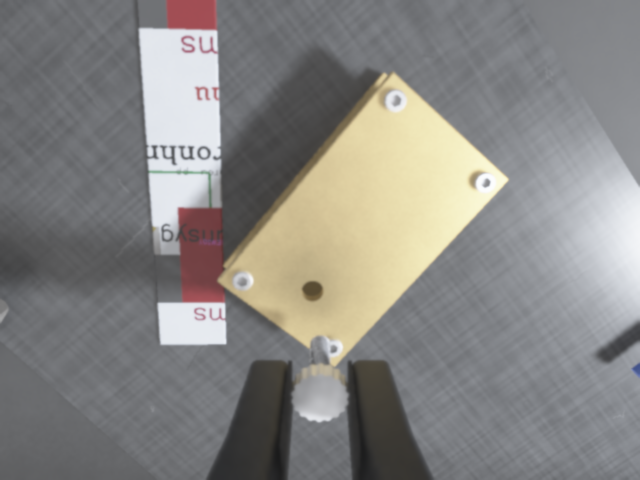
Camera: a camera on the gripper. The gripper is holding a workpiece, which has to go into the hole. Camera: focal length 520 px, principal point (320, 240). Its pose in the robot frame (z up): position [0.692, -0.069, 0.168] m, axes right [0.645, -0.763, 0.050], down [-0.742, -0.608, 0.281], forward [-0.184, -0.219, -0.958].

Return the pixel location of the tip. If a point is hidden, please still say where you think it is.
(320, 343)
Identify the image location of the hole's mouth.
(312, 291)
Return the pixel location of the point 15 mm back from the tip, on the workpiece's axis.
(320, 373)
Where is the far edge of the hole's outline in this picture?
(313, 301)
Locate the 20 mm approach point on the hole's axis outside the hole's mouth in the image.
(315, 318)
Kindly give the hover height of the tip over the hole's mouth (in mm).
10.4
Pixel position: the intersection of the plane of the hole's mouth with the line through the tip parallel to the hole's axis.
(318, 327)
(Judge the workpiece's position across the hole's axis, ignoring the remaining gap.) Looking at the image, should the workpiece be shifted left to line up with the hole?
Yes
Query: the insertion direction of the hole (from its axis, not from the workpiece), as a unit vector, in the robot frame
[0.00, 0.00, -1.00]
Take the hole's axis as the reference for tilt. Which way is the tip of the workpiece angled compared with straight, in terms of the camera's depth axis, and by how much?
Toward the camera, 4°
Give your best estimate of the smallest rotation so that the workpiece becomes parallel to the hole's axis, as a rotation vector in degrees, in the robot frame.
[-1, 5, 0]
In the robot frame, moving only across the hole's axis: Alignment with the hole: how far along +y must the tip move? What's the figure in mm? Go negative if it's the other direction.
+9.4
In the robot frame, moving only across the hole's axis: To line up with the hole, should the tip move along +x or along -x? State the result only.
+x
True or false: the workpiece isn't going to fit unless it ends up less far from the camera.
True
